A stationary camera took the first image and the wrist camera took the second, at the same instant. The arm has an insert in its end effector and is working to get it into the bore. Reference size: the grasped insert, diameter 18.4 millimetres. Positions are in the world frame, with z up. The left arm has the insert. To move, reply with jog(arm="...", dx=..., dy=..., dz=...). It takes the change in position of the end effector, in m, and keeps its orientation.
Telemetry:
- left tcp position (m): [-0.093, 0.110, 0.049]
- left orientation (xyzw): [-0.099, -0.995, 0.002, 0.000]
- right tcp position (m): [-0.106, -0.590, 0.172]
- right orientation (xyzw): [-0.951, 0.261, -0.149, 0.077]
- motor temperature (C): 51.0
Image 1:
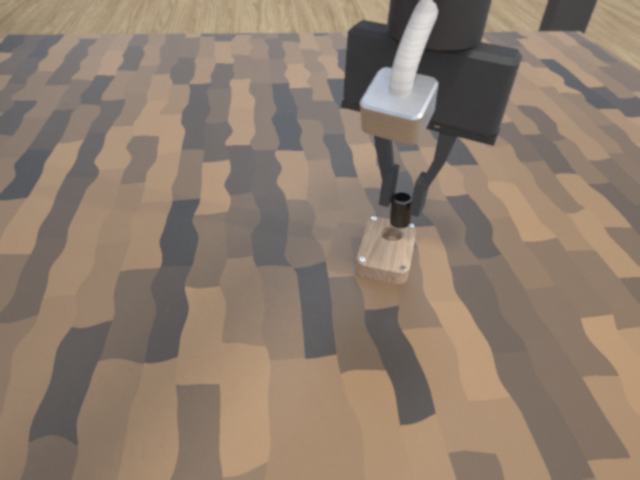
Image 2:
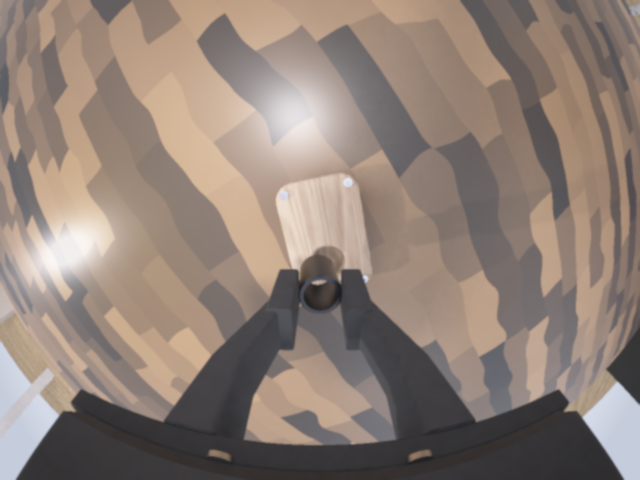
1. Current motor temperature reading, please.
51.0 C
